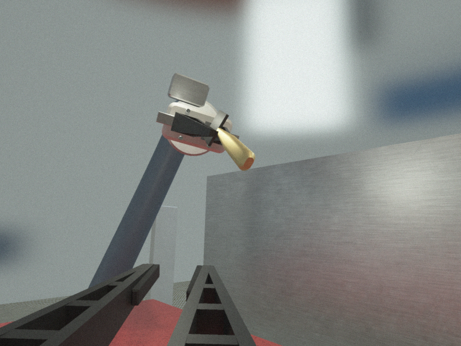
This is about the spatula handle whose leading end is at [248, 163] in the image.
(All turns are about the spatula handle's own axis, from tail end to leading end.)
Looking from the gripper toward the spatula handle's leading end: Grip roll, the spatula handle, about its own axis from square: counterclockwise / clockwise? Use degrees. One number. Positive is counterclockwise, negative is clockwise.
14
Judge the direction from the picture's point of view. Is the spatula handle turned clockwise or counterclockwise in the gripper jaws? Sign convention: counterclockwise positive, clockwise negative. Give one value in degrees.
-14
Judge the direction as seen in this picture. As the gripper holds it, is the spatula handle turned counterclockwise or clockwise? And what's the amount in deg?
clockwise, 14°
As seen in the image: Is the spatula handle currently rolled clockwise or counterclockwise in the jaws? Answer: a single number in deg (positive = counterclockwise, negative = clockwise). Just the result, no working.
-14
